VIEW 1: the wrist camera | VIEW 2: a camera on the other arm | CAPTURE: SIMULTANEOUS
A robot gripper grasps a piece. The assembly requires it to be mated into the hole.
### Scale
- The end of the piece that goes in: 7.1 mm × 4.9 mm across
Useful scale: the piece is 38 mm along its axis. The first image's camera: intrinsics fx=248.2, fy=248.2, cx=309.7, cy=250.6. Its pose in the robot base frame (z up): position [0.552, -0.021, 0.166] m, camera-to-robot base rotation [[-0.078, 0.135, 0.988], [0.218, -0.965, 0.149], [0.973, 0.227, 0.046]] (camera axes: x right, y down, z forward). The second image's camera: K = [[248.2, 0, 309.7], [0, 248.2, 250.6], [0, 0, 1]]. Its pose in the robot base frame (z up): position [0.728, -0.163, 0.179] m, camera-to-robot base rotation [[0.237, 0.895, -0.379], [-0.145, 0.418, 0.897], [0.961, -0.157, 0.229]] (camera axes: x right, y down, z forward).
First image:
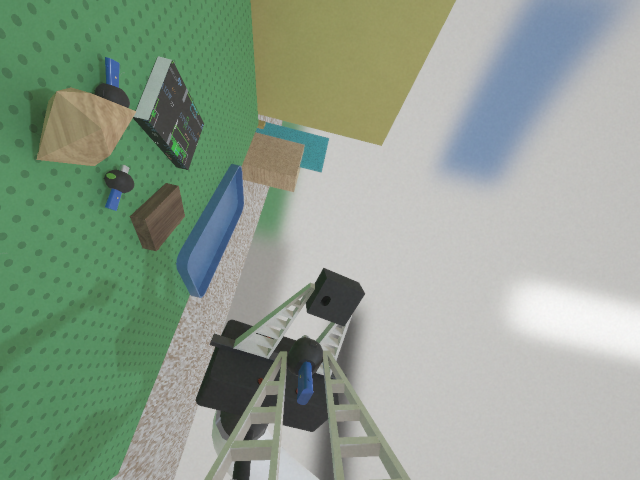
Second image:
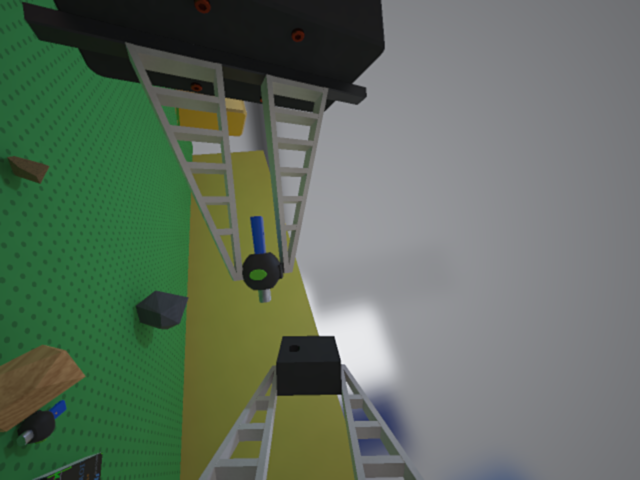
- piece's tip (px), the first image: (304, 339)
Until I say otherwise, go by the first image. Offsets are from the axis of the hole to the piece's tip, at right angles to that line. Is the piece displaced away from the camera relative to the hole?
Yes
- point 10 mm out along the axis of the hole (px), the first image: (328, 309)
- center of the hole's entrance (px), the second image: (294, 348)
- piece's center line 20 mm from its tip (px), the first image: (304, 365)
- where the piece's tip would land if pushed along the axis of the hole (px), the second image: (266, 362)
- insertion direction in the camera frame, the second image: [0.01, 1.00, 0.07]
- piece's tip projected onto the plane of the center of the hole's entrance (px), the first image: (301, 310)
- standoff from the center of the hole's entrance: 28.7 mm
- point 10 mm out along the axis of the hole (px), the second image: (293, 329)
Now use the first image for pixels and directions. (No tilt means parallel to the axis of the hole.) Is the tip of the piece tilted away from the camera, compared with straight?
Yes
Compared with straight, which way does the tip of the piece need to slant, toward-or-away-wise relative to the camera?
Toward the camera
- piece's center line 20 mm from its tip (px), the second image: (260, 256)
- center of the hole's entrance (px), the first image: (325, 301)
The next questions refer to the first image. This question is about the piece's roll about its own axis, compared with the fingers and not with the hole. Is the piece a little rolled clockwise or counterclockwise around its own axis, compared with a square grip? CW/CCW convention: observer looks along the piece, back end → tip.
clockwise
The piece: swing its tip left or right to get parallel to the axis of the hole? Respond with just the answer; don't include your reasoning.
left
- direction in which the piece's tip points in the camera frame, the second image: [0.10, 0.99, 0.04]
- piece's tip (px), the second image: (265, 300)
